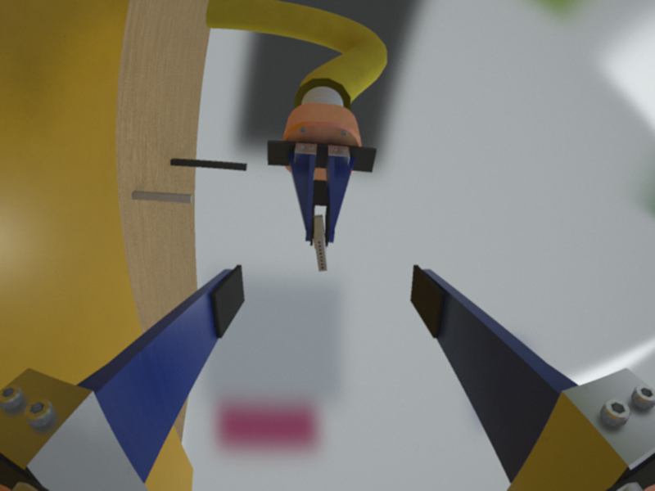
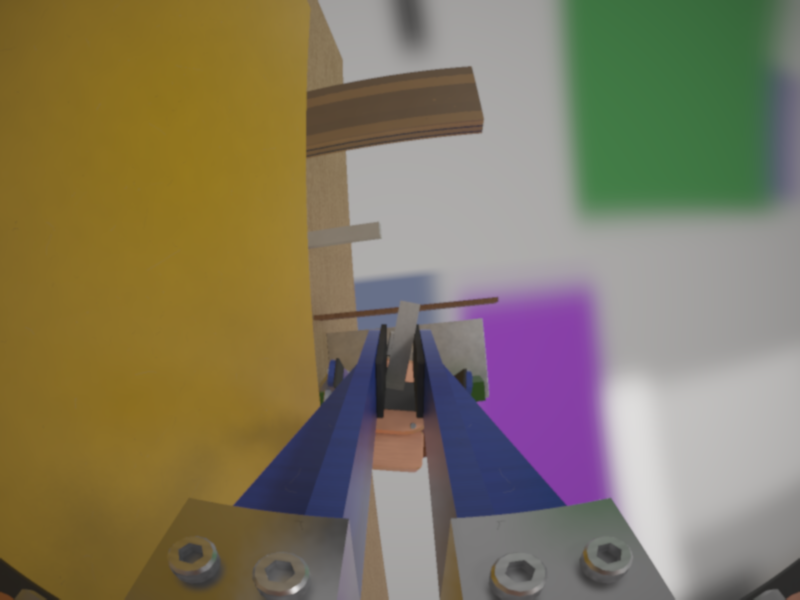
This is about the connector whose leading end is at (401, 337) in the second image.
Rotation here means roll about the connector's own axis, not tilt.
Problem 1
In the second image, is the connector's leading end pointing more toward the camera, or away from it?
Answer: away
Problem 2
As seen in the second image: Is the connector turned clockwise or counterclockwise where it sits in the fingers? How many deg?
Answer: 11° clockwise
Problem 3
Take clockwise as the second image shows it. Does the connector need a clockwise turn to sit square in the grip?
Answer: no
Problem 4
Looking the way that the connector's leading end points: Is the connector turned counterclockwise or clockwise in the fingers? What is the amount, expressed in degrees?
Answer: 11° clockwise
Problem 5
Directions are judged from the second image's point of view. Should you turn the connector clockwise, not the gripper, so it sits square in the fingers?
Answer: no
